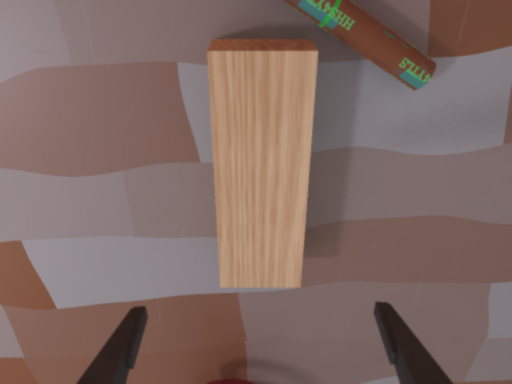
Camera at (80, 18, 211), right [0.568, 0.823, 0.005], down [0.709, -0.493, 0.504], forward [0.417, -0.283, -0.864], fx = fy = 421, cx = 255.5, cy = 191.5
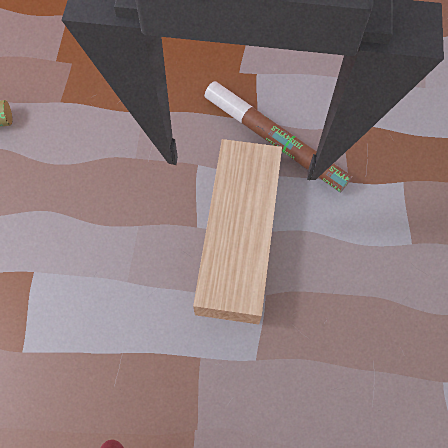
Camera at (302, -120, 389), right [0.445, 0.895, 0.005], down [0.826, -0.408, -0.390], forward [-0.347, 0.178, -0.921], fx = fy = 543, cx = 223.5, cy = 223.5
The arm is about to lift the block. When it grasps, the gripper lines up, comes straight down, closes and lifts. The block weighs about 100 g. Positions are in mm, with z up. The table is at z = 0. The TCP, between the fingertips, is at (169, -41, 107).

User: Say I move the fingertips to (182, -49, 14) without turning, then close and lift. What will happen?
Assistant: It's held firmly, and lifts cleanly.

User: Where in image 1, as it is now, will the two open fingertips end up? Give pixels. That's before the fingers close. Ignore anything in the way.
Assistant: (188, 203) and (328, 200)

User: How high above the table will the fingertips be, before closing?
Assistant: 14 mm

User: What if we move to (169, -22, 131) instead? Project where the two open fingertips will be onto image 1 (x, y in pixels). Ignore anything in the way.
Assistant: (179, 346) and (456, 341)

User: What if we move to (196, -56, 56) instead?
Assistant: (184, 276) and (344, 273)
